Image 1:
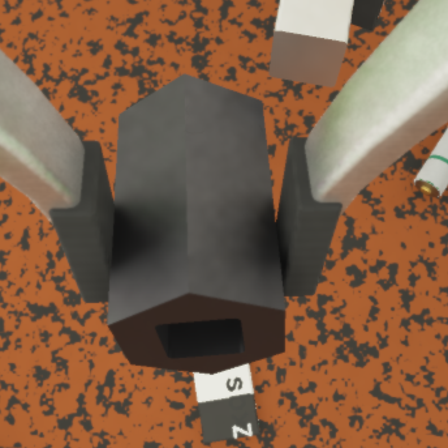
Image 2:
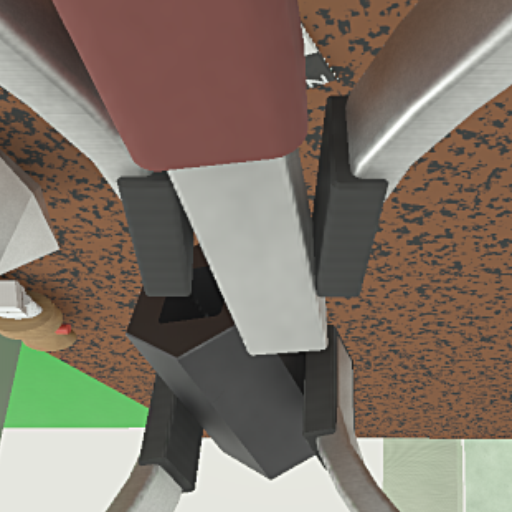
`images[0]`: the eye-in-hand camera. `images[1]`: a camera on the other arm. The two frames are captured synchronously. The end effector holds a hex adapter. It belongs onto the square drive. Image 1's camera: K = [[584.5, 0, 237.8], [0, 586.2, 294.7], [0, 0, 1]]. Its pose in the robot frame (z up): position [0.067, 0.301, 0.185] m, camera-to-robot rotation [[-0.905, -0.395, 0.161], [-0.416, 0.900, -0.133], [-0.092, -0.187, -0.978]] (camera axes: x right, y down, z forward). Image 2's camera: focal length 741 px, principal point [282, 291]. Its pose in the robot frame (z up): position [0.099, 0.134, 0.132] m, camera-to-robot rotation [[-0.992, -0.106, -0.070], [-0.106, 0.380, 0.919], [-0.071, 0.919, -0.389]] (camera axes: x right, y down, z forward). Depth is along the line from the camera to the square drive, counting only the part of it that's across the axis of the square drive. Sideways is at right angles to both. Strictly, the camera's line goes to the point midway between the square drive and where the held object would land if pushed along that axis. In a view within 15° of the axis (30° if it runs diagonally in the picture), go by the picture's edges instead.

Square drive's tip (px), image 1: [305, 60]
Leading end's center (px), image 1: [195, 136]
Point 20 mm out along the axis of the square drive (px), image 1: [288, 159]
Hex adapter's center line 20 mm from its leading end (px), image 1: [198, 219]
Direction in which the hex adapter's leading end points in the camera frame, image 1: [-0.06, -0.87, 0.49]
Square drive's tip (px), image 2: [286, 316]
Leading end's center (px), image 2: [196, 292]
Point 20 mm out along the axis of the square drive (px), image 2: [302, 365]
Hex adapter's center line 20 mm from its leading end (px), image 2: [239, 356]
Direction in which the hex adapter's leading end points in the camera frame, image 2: [-0.36, -0.65, -0.67]
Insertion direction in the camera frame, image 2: [-0.15, -0.48, -0.86]
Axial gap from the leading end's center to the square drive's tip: 11.6 mm
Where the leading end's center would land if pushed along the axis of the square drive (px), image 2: [179, 260]
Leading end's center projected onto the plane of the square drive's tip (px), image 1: [207, 85]

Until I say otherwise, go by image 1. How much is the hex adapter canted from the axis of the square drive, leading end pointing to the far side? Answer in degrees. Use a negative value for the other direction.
15.2

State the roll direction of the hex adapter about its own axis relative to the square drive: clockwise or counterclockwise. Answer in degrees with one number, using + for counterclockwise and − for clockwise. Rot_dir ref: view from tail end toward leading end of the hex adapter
6.2

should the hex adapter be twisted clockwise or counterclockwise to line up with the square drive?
clockwise

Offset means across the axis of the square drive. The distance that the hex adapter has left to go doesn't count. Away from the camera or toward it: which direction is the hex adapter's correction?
Toward the camera.

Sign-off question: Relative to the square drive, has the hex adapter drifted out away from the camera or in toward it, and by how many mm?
Out away from the camera, 13.9 mm

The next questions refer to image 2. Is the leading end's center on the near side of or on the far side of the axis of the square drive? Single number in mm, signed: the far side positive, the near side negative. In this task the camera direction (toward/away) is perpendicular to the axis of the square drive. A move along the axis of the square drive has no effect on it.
18.2

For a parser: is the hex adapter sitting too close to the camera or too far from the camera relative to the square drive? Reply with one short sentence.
It is too far from the camera.
